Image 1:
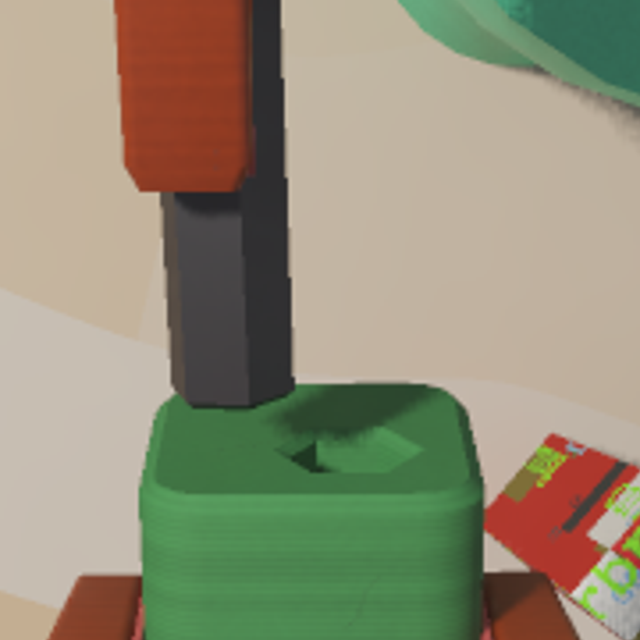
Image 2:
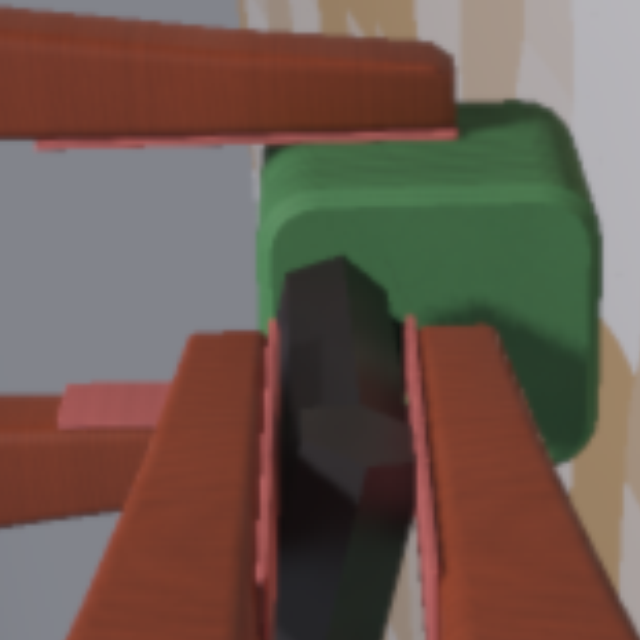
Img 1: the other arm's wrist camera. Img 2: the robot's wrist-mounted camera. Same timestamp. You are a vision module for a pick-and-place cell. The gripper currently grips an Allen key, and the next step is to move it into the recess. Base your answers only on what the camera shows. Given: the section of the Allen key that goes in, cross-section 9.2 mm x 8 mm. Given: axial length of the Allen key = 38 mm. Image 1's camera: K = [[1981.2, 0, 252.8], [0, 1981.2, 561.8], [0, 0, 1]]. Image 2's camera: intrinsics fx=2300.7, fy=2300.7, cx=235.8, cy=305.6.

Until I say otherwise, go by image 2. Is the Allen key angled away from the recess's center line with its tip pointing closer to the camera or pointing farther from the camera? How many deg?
Farther, 1°

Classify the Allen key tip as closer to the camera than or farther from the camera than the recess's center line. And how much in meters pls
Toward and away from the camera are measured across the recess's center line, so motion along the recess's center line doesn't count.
Closer, 0.009 m

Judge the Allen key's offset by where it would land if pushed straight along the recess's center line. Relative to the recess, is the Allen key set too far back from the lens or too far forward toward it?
Too far forward toward the lens, 9 mm.

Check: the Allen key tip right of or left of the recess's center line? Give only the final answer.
Left

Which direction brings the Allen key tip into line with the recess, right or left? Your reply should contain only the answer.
Right

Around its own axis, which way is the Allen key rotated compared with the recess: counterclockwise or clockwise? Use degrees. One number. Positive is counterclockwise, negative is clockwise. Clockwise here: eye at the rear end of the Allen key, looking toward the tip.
-13

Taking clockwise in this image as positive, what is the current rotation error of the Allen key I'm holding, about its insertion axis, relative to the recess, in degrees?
+13°
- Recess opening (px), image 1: (348, 449)
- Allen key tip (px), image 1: (232, 395)
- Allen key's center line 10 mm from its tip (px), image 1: (226, 258)
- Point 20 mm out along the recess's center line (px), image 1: (349, 185)
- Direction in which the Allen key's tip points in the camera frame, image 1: [0.04, 0.93, 0.37]
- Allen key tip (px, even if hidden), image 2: (330, 306)
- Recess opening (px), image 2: (388, 372)
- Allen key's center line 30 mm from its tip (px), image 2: (346, 477)
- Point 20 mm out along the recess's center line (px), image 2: (396, 488)
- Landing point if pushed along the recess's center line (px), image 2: (329, 277)
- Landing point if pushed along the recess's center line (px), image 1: (234, 471)
